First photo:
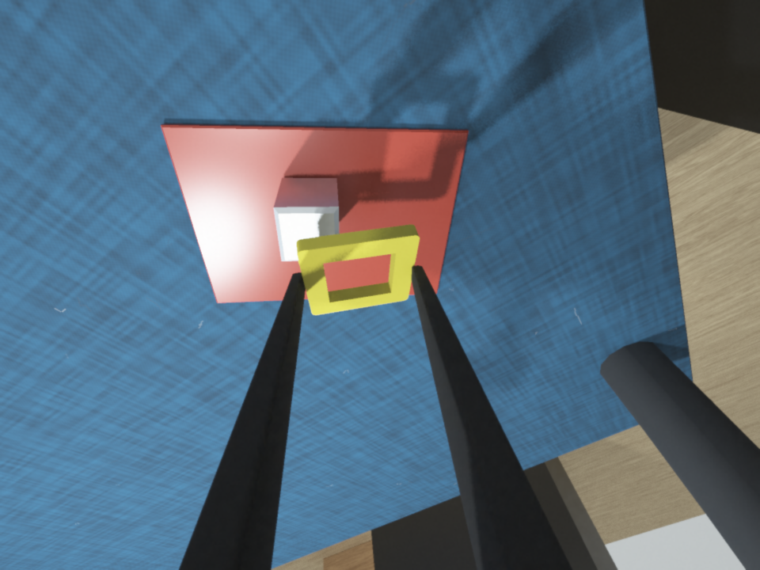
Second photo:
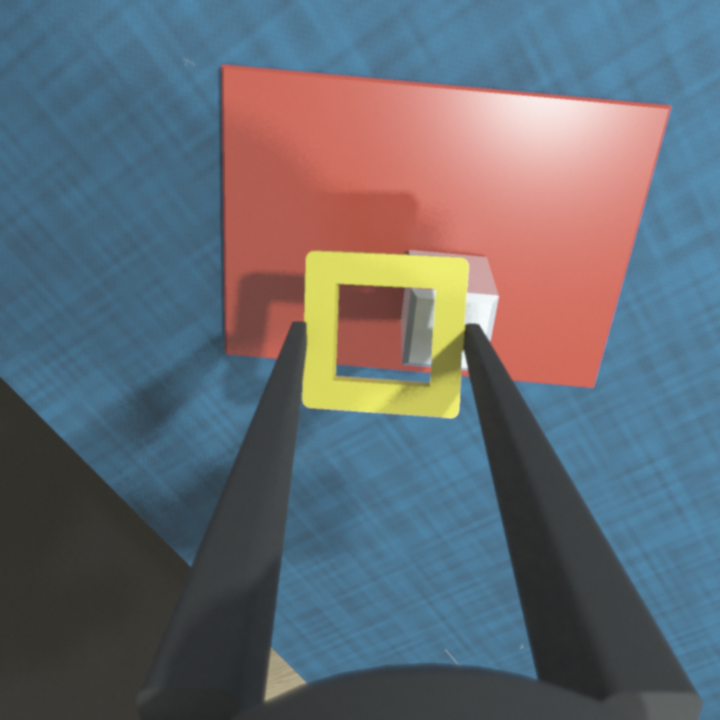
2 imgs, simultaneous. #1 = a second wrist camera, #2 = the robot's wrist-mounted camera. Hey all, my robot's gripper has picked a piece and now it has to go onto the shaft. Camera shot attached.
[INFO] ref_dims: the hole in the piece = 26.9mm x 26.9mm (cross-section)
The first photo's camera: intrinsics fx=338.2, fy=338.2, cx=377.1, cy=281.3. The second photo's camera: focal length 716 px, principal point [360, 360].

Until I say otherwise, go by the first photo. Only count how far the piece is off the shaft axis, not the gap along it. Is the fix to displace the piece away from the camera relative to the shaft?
No
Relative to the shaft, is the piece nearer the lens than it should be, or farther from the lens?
Farther
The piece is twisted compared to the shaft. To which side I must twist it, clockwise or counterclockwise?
Clockwise
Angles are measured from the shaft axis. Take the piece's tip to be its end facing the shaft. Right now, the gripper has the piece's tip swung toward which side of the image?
Left
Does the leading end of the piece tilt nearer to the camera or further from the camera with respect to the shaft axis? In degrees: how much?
17 deg nearer
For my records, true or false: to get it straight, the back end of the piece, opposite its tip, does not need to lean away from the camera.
True
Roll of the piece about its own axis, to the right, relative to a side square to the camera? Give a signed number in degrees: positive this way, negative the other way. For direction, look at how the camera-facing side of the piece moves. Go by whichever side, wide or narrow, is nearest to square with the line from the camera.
7
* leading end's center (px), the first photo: [357, 268]
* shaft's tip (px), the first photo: [308, 237]
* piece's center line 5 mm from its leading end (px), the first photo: [360, 277]
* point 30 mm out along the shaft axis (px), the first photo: [305, 280]
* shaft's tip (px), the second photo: [449, 334]
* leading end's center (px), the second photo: [384, 332]
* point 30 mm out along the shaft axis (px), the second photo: [456, 384]
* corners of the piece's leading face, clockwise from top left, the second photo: [310, 250], [468, 257], [457, 412], [306, 402]
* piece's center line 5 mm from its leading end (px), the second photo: [383, 335]
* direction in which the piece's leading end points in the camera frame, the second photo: [0.12, -0.19, 0.97]
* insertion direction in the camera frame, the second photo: [0.05, -0.48, 0.88]
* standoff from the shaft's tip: 15.0 mm
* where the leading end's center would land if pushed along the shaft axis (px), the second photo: [385, 309]
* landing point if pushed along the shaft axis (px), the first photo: [355, 248]
